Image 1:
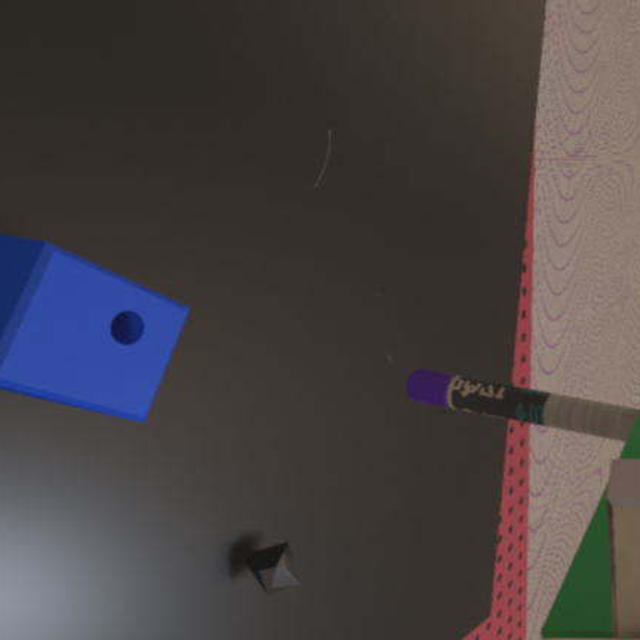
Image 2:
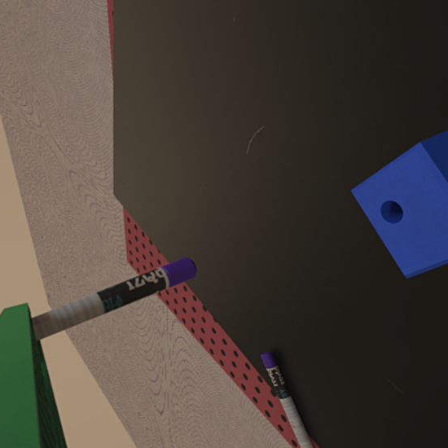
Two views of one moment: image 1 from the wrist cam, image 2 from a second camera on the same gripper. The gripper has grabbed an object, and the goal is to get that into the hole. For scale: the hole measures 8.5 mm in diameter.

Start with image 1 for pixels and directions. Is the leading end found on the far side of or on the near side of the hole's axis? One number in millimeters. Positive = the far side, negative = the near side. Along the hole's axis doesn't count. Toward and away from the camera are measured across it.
10.5

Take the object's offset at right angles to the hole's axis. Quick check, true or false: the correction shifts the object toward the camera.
True

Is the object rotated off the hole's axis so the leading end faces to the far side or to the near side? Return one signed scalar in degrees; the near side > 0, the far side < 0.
2
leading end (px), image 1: (414, 384)
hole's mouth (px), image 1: (127, 327)
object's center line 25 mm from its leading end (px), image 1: (511, 402)
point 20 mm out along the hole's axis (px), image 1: (193, 340)
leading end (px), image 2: (192, 266)
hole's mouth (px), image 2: (391, 212)
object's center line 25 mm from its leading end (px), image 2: (125, 293)
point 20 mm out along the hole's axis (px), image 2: (343, 233)
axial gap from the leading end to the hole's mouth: 73.2 mm
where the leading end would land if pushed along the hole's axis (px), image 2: (372, 189)
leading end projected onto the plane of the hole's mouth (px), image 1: (166, 336)

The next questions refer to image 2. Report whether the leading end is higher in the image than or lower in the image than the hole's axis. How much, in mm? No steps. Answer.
higher, 10.1 mm

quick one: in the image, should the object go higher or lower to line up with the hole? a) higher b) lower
b
